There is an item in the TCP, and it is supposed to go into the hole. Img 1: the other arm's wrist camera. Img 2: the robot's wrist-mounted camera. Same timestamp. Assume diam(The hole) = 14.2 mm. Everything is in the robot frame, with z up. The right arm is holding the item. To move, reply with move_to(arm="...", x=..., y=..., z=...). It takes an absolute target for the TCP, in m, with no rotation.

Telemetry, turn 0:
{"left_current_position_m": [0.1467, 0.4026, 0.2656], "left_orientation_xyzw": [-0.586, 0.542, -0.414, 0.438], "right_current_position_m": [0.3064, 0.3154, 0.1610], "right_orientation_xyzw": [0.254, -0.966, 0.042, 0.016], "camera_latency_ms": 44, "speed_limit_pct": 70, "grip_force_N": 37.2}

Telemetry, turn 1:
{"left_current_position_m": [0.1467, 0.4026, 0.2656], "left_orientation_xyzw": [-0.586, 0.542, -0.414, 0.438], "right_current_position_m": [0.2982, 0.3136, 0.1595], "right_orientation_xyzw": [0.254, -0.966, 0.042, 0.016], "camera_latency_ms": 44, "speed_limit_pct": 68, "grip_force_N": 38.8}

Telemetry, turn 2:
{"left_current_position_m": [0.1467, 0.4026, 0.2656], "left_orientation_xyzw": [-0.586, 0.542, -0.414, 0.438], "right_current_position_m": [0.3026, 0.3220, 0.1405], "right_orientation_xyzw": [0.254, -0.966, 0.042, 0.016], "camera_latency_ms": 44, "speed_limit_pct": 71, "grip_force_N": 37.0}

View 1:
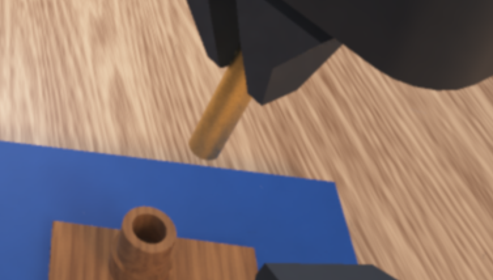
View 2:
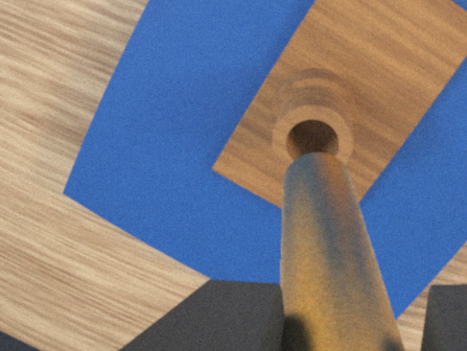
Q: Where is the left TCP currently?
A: [0.1467, 0.4026, 0.2656]
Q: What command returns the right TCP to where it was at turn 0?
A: move_to(arm="right", x=0.3064, y=0.3154, z=0.1610)
